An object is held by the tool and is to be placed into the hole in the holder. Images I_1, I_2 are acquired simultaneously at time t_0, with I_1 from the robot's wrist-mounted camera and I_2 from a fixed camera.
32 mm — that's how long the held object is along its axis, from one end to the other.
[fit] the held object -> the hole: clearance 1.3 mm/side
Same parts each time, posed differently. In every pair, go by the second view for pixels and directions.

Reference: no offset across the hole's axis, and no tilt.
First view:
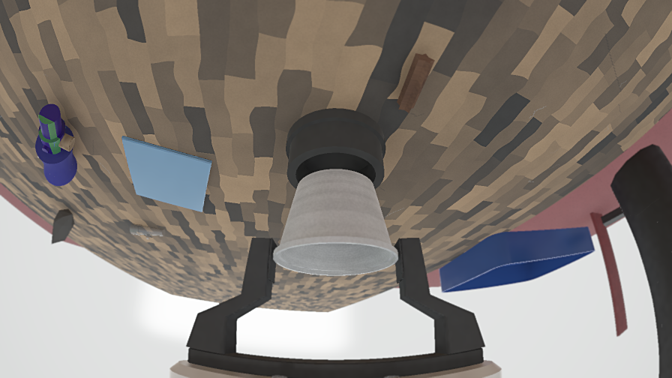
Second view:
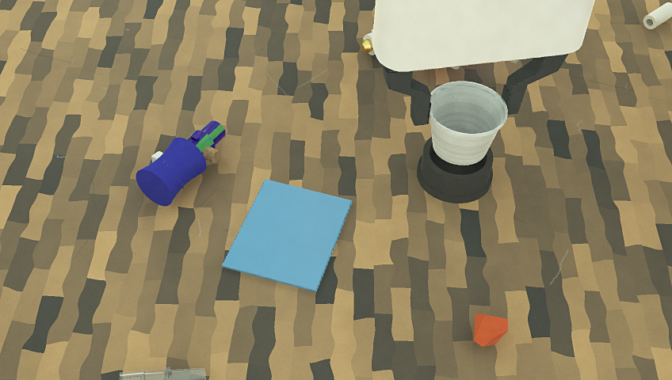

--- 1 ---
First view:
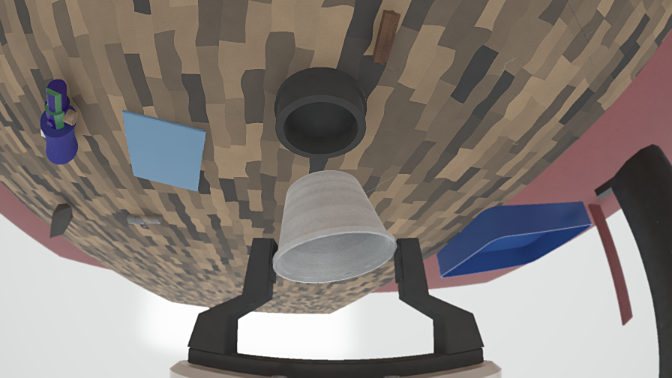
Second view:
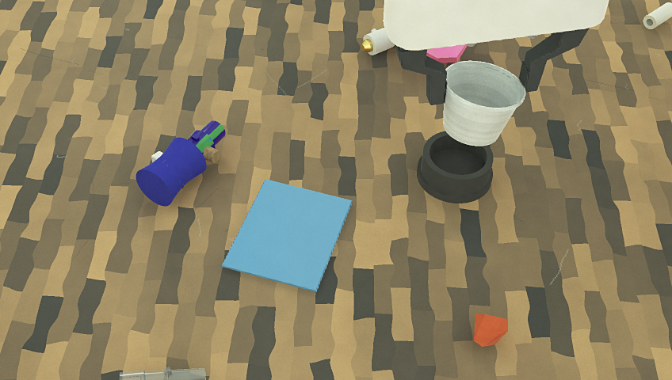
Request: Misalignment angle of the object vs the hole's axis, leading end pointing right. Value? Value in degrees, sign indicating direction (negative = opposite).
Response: -5
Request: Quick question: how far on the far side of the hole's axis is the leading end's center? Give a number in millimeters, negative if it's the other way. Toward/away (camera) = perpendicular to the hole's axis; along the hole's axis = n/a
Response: -8.6
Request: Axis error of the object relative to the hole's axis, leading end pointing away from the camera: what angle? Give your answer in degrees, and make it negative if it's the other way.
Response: -8

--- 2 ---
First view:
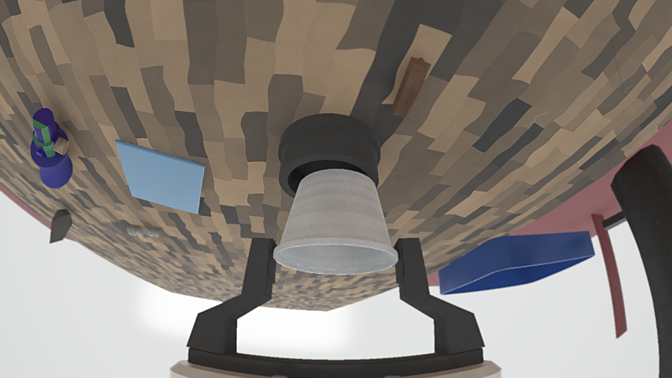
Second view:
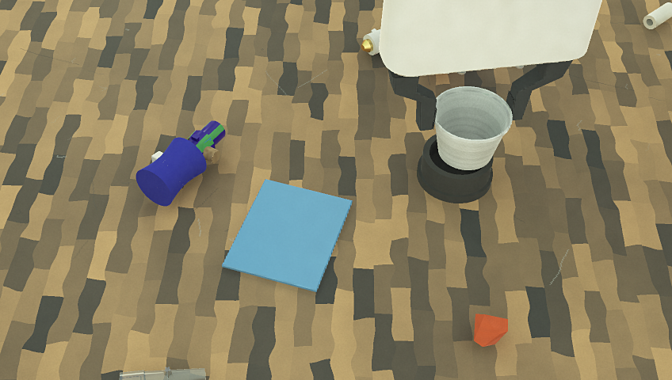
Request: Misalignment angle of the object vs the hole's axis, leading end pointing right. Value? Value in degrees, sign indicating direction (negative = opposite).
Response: +1
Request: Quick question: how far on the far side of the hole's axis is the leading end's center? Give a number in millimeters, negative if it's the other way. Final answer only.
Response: +1.2
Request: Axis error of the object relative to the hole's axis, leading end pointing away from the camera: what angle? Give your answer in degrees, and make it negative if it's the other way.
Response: +1

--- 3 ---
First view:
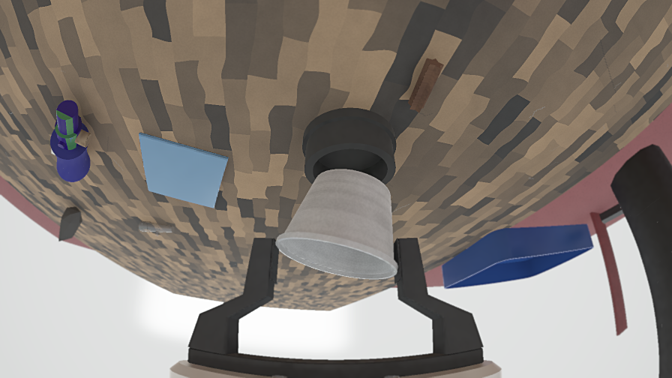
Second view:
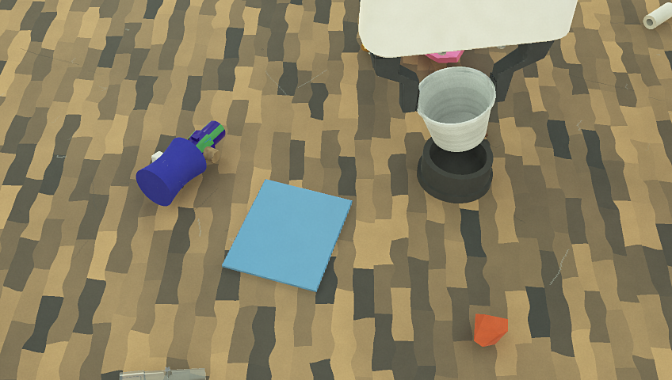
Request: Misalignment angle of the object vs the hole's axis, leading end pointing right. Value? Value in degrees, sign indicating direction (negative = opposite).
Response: +12
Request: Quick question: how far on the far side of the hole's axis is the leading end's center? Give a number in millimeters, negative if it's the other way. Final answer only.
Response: +5.4
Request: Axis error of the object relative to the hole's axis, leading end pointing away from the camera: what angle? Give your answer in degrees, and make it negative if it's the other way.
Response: +7
